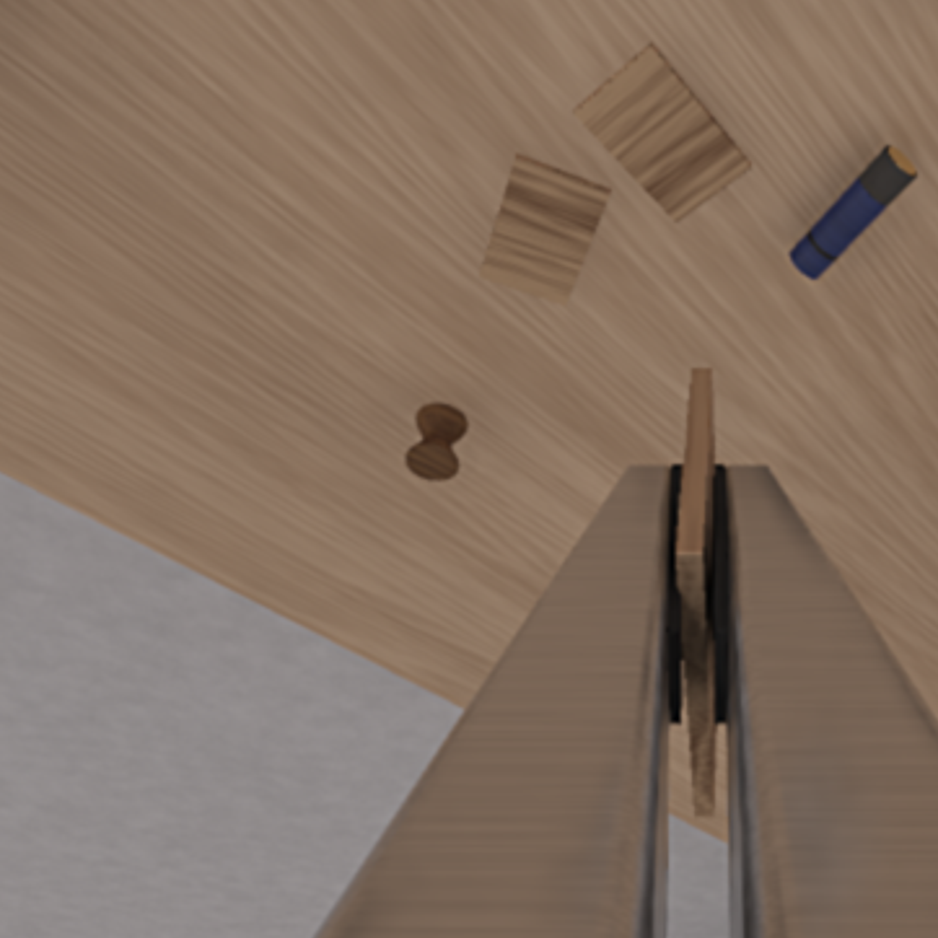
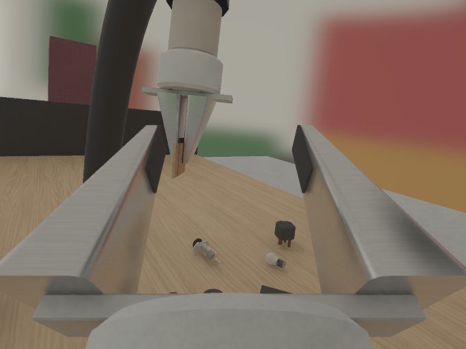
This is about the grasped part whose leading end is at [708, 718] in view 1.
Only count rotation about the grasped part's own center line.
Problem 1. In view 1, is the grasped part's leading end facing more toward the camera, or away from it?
Away
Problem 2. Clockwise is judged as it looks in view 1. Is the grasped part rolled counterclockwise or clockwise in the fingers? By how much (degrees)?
Clockwise, 2°
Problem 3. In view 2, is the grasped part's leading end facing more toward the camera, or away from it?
Toward
